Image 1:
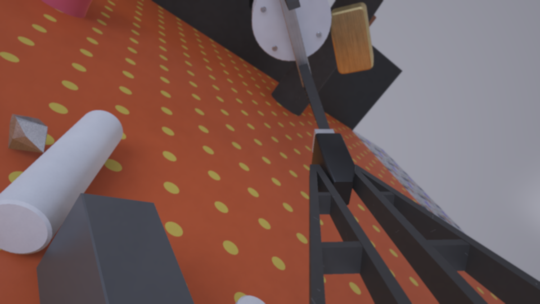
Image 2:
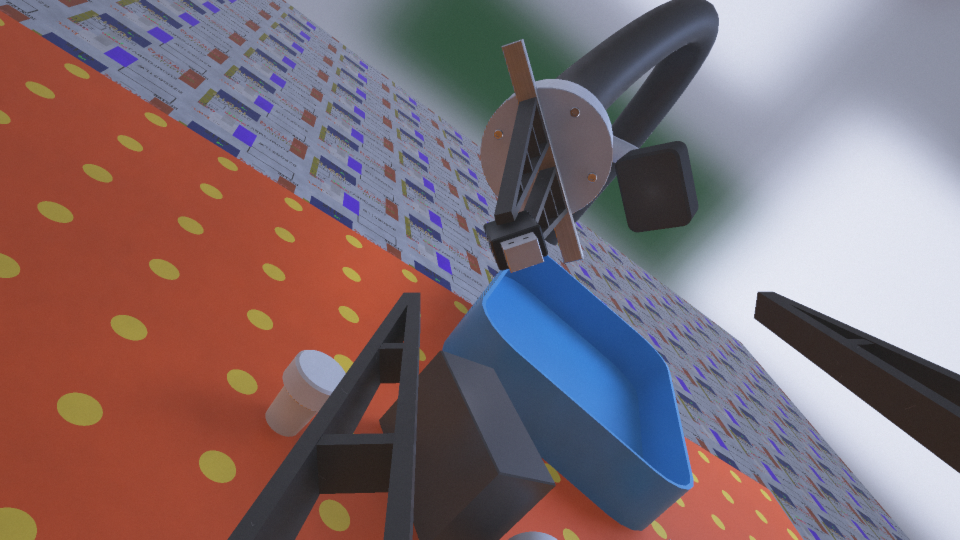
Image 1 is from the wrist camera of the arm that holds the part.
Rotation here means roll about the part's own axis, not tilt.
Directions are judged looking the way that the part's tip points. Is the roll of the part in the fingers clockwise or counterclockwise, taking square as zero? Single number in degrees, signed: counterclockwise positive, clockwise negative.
0
